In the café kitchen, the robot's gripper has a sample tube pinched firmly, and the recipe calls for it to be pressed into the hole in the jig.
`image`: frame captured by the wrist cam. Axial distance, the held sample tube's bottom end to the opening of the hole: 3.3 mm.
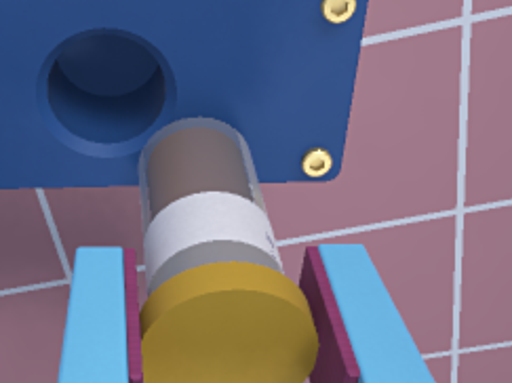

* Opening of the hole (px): [106, 96]
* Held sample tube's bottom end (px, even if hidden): [194, 164]
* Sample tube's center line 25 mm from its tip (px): [207, 242]
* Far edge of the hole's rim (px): [110, 148]
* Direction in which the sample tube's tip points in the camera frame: [-0.02, -0.64, 0.77]
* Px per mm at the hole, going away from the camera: 4.8
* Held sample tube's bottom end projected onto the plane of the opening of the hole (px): [192, 155]
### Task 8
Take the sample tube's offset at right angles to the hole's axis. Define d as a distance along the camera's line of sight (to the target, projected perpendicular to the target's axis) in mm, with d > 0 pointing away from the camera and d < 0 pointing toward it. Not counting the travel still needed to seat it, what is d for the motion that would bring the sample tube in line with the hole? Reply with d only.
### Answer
-14
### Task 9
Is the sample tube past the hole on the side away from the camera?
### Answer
Yes
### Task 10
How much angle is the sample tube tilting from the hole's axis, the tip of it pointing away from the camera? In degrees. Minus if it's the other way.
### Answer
-1.4
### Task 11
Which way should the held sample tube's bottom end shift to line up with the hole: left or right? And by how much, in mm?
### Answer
16 mm left
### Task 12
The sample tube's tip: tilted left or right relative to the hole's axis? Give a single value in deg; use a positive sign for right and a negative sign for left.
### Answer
-1.6
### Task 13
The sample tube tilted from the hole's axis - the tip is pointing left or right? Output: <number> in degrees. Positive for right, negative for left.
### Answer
-1.6
